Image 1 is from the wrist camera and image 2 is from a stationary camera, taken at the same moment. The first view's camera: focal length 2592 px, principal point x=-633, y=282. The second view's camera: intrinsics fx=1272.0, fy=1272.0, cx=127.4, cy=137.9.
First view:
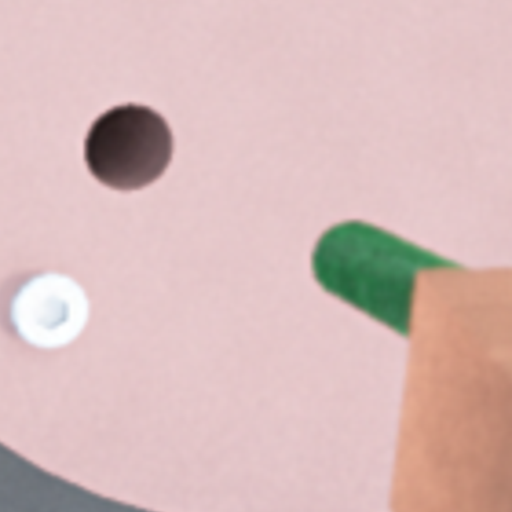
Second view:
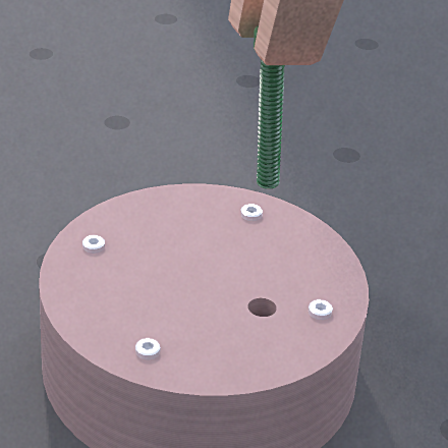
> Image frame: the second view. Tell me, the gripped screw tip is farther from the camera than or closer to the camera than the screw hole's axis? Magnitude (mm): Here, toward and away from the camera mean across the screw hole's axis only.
4.4 mm farther
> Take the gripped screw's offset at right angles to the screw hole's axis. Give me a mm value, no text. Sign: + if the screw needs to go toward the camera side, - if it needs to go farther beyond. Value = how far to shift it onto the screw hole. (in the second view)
4.4
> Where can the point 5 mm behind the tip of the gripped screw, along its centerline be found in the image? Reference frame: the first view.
x=385, y=276
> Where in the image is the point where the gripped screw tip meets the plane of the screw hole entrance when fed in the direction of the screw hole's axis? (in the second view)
x=258, y=291
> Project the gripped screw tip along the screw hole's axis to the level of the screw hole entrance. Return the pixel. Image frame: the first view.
x=204, y=165
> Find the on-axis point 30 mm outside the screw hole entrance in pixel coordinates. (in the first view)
x=302, y=266
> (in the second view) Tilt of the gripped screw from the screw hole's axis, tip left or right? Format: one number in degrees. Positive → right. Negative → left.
2
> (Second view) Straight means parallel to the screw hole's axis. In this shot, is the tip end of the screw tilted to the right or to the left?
It's tilted to the right.
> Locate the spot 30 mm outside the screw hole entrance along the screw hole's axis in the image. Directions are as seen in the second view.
x=274, y=167
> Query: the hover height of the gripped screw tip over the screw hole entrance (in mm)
23.9
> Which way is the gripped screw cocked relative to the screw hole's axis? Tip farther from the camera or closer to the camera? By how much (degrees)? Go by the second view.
3 degrees farther
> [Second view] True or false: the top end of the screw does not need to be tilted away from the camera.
False
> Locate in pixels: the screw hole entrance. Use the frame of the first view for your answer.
x=128, y=147
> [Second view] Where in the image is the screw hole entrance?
x=262, y=307
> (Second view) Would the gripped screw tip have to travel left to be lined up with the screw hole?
No
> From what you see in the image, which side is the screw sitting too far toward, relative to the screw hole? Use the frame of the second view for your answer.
The left
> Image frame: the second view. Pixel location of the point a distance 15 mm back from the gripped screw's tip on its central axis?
x=270, y=110
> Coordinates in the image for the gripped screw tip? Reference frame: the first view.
x=350, y=258
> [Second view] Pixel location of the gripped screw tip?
x=267, y=182
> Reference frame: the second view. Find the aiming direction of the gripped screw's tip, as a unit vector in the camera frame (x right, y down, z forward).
[0.03, 0.81, 0.59]
